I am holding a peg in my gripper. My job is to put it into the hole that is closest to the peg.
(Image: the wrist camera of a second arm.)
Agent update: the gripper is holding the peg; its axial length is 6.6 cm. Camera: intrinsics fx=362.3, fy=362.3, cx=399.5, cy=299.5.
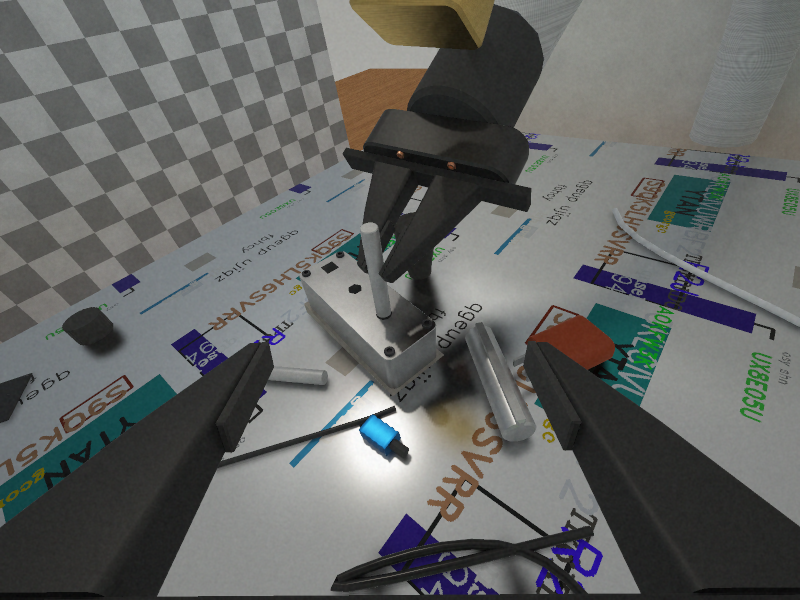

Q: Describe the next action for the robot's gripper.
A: It's lined up and straight, so slide it straight in.

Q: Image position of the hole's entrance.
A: (384, 313)

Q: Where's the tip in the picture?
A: (383, 312)

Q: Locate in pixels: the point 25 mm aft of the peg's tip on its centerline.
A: (378, 284)

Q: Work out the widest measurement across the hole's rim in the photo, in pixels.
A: 16

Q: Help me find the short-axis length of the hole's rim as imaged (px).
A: 12

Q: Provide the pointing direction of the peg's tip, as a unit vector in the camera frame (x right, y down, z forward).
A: [0.08, 0.69, 0.72]

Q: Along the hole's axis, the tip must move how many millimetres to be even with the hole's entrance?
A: 1.4 mm

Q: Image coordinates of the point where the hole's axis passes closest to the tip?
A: (383, 312)

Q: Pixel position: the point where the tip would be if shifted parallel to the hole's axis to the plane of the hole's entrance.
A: (384, 313)

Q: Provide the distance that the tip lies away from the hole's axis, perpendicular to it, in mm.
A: 0.0

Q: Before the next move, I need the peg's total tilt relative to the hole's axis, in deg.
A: 0
